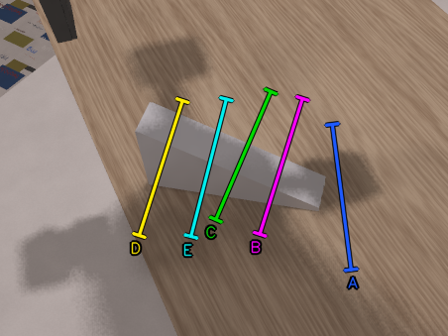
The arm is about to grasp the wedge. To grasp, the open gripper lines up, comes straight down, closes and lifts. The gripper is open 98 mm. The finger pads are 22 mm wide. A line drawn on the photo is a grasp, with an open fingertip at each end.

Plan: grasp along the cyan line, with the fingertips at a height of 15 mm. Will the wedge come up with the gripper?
Yes.
